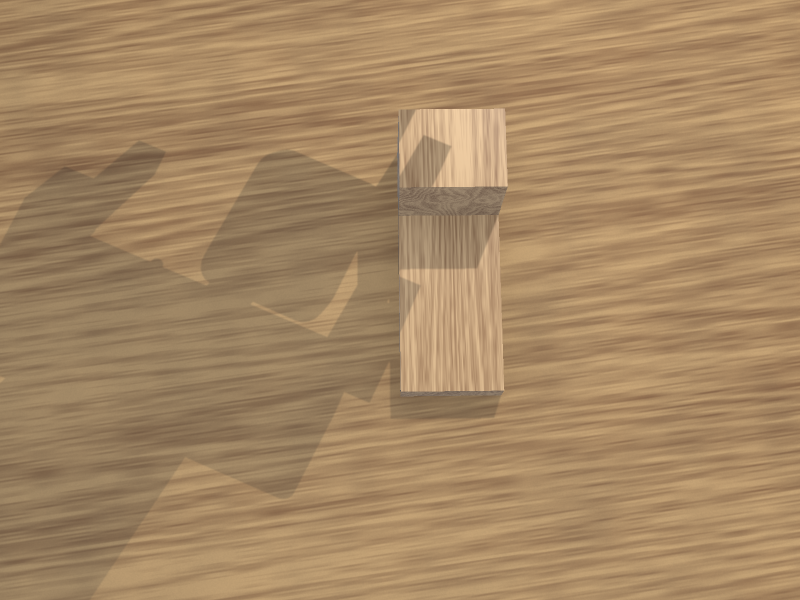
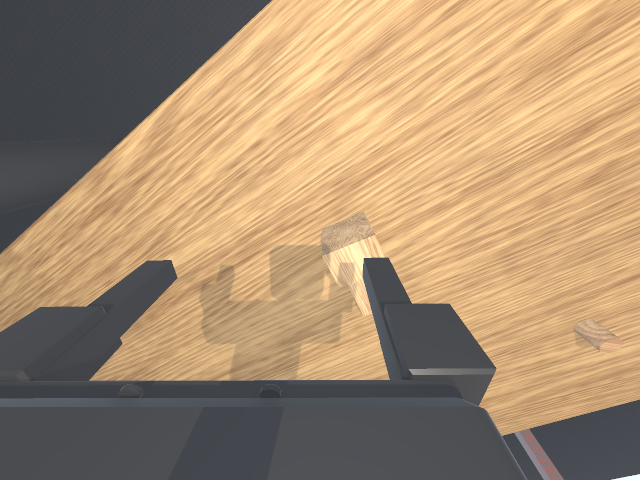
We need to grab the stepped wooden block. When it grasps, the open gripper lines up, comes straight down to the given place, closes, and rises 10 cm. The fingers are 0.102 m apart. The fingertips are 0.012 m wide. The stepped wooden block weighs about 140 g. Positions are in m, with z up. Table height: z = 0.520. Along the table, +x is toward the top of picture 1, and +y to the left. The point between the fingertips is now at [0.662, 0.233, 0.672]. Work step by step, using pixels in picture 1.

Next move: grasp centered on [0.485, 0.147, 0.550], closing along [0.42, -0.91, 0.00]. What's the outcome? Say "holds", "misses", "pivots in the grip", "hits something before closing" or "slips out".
Open fingertips: [457, 410] and [635, 326]
Their height above the table: 0.030 m
Way in: clear.
Between the pads: nothing. They close 0.013 m short of it.
Answer: misses
